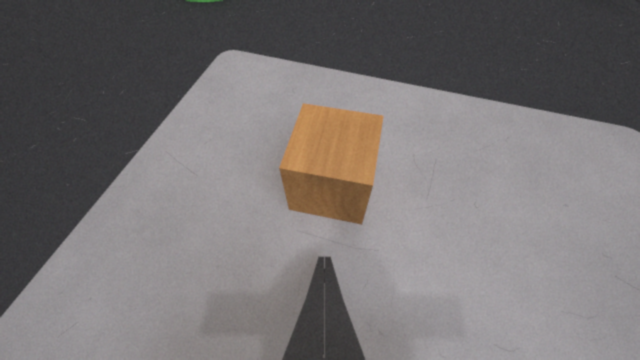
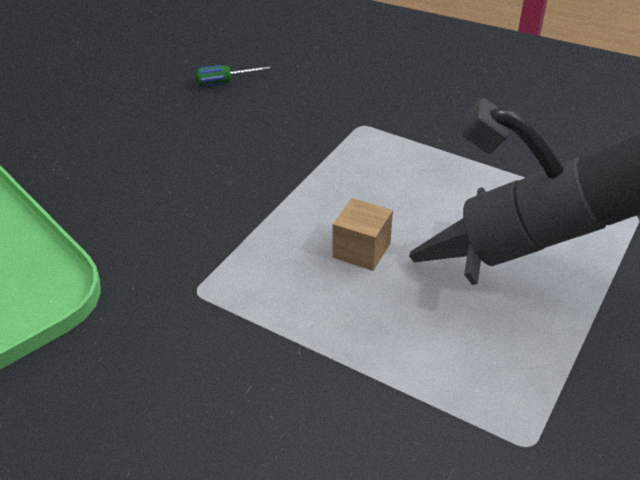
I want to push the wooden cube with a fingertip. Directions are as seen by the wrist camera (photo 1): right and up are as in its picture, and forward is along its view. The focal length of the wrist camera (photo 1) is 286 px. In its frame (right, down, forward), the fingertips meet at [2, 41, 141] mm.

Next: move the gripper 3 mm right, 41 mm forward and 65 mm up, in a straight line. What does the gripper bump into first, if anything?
The wooden cube

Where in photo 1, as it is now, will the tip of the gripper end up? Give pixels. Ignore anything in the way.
[328, 143]

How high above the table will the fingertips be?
6 mm
